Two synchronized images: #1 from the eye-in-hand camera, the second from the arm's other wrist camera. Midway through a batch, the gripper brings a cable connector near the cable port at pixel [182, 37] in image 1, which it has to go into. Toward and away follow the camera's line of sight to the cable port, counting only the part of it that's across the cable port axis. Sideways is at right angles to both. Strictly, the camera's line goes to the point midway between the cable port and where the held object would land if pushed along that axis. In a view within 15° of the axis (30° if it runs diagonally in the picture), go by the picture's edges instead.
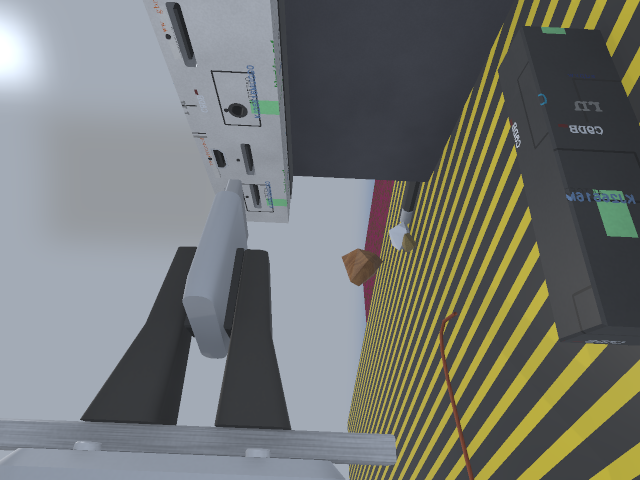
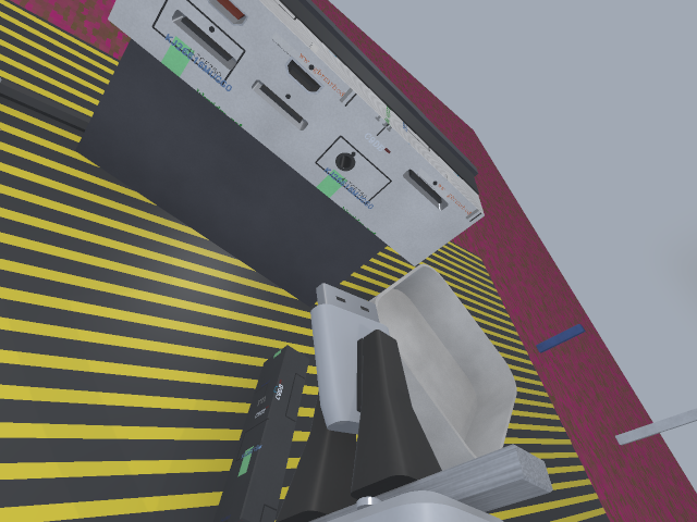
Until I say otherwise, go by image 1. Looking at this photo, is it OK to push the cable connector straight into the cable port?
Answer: No. Swing the cable connector's tail end 6 degrees right and 16 degrees farther from the camera, pivoting on its leading end. Move the cable connector 30.8 mm left and 6.6 mm closer to the camera. Then push it straight in.

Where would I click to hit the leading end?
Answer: (238, 209)

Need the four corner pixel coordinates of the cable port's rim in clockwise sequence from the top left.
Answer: (164, 1), (179, 2), (198, 67), (185, 66)

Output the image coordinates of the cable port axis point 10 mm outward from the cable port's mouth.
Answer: (177, 55)

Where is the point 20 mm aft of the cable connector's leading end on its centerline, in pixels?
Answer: (227, 253)

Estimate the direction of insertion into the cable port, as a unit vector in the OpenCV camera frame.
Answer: [0.04, -0.89, 0.46]

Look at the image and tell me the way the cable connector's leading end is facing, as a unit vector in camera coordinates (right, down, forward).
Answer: [0.03, -0.71, 0.70]

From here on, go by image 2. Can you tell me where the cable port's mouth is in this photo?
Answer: (426, 190)

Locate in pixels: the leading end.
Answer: (346, 296)

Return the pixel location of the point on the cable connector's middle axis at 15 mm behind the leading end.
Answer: (353, 333)

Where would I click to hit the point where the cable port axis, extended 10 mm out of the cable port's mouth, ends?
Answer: (427, 201)

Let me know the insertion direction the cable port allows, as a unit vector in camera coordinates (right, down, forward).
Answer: [0.08, -0.62, 0.78]

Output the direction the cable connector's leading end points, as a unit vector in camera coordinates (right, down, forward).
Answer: [-0.15, -0.76, 0.64]

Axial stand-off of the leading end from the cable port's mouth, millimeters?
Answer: 63.2 mm

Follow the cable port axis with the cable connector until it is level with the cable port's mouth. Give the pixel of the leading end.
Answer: (358, 203)

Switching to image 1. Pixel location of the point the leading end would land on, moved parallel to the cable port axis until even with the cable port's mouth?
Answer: (258, 78)

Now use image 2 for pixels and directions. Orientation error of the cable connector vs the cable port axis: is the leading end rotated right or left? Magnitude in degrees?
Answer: 12 degrees left

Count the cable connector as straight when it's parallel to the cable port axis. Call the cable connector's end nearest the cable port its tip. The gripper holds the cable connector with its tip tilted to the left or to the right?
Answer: The tip is tilted to the left.

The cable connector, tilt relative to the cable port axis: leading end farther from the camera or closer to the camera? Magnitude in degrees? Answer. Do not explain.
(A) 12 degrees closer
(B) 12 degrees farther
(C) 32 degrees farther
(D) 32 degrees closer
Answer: A
